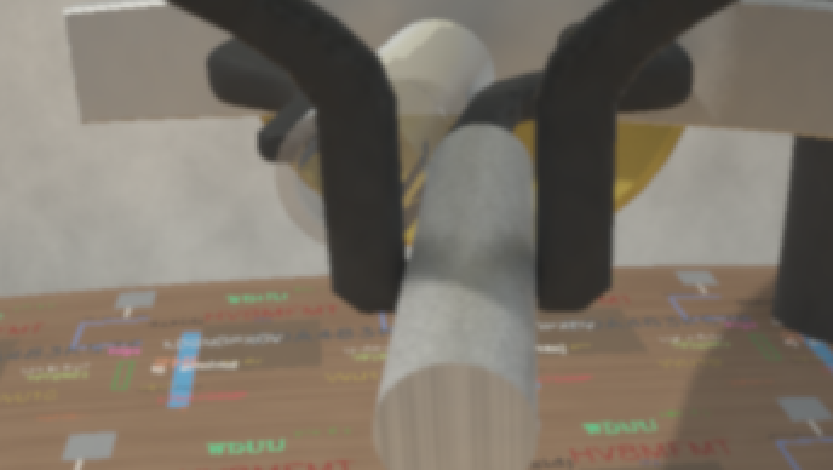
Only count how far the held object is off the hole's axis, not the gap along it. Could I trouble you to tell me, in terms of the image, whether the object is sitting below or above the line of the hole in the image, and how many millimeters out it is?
Above, 2.0 mm

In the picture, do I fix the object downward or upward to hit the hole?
Fix it downward in the picture.

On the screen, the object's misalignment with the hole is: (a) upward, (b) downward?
(a) upward

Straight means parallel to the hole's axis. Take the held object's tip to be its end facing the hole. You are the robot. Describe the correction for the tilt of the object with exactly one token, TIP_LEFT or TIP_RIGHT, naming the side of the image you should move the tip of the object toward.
TIP_RIGHT

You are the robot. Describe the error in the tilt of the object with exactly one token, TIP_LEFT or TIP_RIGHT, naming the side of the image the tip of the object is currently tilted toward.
TIP_LEFT

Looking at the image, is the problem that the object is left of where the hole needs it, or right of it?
It's right of it.

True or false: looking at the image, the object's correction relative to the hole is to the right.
False
